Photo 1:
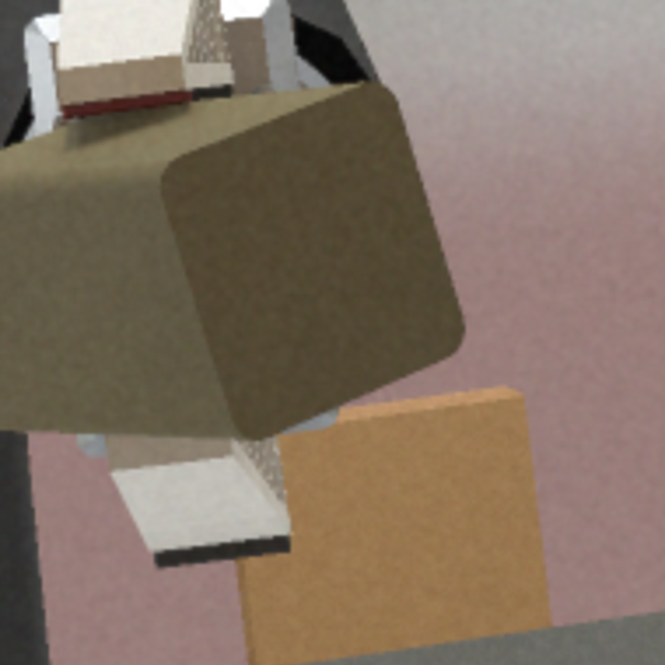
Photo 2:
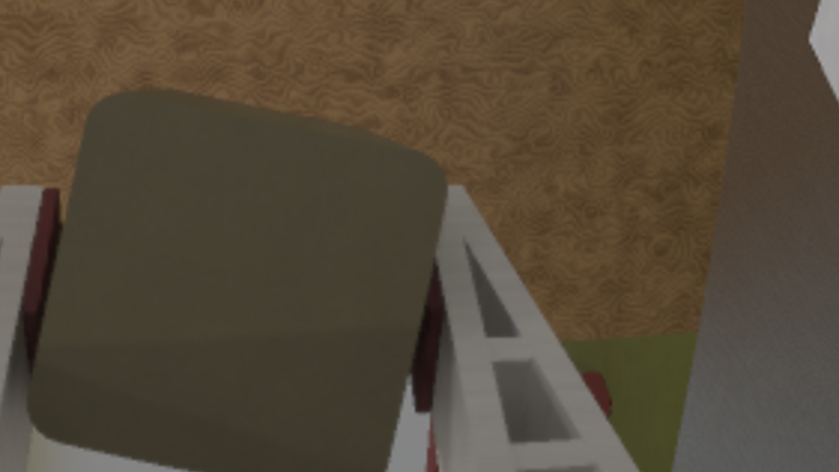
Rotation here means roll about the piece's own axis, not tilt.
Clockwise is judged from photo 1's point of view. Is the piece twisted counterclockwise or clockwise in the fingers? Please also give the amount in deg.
11.8° counterclockwise
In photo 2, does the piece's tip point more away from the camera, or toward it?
Away
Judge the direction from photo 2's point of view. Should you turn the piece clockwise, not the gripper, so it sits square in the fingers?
No
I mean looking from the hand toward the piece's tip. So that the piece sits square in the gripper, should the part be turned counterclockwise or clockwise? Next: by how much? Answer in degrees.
11.8° counterclockwise
